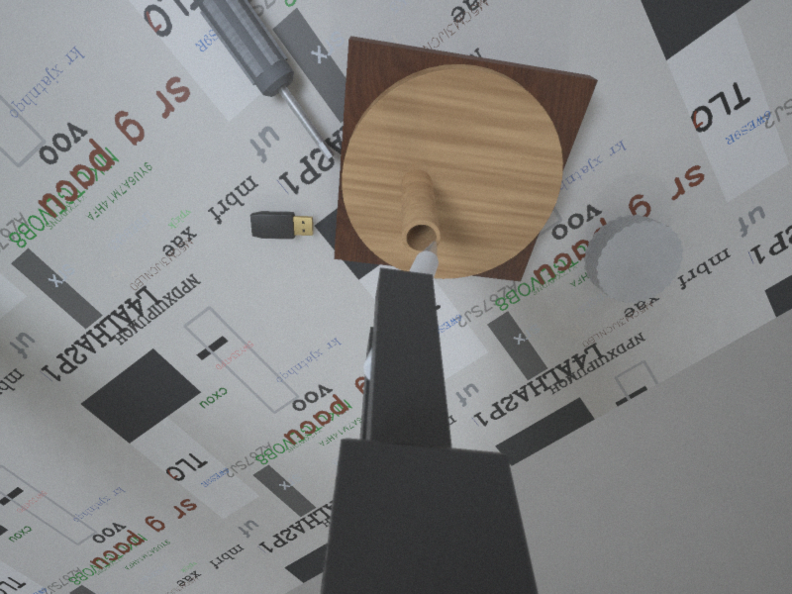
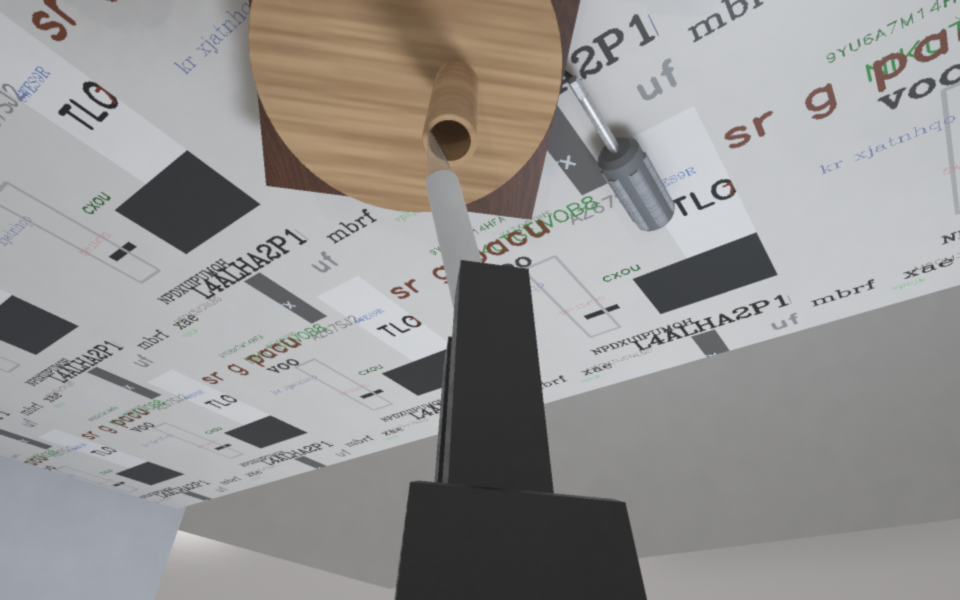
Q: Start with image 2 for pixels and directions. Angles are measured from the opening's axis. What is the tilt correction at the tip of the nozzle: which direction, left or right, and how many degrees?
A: Right, 14°
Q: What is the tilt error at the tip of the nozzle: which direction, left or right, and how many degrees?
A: Left, 14°
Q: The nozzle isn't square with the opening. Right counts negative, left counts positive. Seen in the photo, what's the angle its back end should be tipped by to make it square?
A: 14°
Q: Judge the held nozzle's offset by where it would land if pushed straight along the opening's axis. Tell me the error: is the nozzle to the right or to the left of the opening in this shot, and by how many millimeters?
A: To the left, 6.5 millimeters
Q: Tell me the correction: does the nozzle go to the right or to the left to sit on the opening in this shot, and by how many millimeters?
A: To the right, 6.5 millimeters
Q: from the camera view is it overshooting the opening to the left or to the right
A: to the left
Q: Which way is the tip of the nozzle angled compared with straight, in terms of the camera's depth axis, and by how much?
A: Toward the camera, 9°
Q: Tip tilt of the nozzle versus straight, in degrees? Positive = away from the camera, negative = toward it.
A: -9°
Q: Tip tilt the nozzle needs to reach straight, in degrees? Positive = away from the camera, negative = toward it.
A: +9°
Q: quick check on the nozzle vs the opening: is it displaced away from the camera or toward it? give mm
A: toward the camera, 1.0 mm
